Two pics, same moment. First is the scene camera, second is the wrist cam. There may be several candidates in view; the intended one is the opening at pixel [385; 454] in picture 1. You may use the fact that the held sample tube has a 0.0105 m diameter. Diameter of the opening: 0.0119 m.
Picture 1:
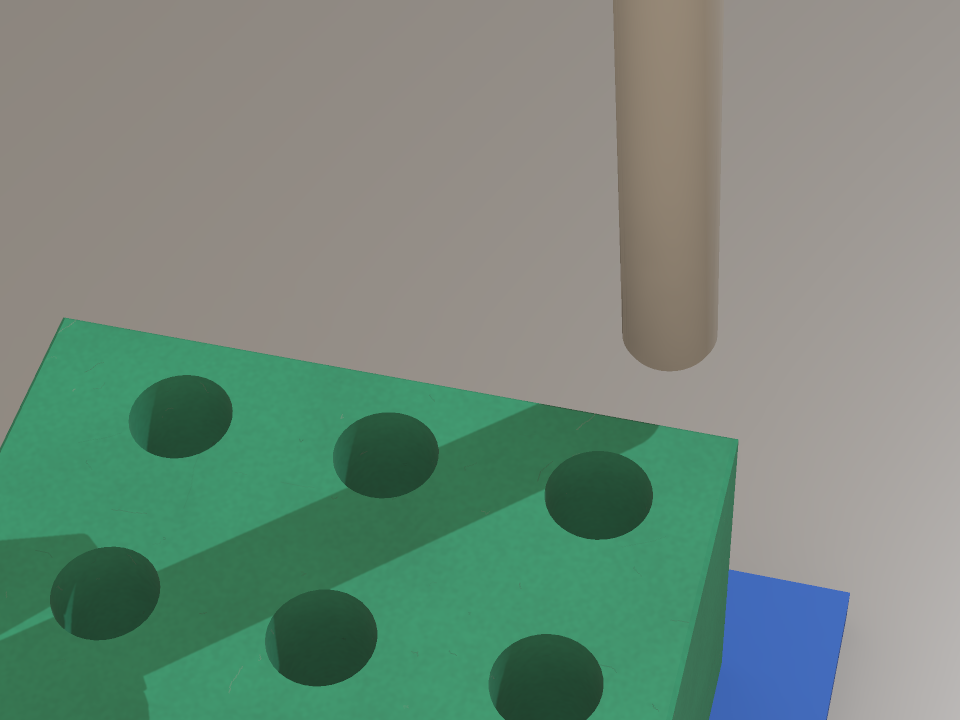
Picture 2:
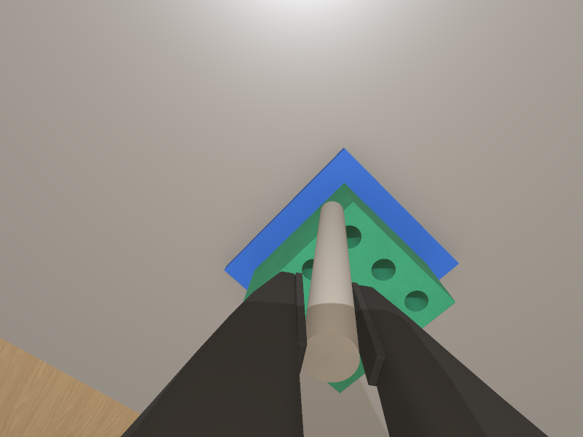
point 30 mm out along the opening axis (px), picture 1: [362, 280]
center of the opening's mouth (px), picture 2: [313, 269]
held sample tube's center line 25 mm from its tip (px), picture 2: [331, 228]
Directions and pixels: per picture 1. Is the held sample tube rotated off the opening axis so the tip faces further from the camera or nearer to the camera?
nearer
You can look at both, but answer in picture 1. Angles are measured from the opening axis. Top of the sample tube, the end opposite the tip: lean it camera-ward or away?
Camera-ward
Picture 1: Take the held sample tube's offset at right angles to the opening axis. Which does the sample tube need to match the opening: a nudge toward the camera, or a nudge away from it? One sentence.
It needs a nudge toward the camera.
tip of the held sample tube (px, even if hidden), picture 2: [332, 212]
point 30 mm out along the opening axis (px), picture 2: [314, 299]
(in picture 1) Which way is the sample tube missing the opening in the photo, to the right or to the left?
It's missing it to the right.
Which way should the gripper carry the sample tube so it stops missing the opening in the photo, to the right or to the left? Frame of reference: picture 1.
It should carry it to the left.
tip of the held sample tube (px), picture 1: [669, 339]
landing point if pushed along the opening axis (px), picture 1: [668, 384]
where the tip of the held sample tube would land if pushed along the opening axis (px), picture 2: [331, 207]
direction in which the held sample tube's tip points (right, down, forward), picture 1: [0.07, 0.66, 0.75]
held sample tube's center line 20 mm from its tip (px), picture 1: [669, 210]
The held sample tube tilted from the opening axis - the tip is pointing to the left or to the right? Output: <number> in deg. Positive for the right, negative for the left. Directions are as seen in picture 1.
1
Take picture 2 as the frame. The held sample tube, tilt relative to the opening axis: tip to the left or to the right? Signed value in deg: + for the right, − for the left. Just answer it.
3
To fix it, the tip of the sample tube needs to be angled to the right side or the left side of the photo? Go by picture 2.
It needs to be angled to the left side.
